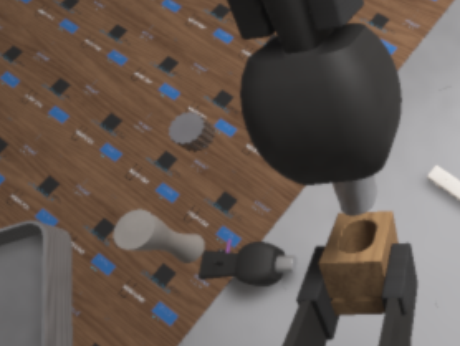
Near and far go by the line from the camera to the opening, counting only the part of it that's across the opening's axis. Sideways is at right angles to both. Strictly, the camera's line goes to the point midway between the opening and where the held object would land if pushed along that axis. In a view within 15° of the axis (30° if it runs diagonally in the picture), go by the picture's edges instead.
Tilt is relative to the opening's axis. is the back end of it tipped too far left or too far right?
left

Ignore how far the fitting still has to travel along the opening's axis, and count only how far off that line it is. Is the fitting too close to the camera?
Yes.

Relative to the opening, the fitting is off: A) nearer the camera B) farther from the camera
A

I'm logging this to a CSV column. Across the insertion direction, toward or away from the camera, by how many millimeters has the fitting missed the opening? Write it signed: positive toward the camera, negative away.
9.0

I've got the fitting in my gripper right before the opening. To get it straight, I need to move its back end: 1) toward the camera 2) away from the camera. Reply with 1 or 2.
1

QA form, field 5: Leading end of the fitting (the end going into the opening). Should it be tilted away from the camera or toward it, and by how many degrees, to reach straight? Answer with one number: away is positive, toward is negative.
3.7°

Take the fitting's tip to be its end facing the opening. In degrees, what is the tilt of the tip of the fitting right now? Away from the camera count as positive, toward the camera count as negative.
-3.7°

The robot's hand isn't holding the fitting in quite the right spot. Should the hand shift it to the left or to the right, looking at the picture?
It should shift it to the left.

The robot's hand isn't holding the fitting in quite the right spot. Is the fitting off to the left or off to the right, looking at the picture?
It's off to the right.

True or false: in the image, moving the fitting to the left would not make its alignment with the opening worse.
True
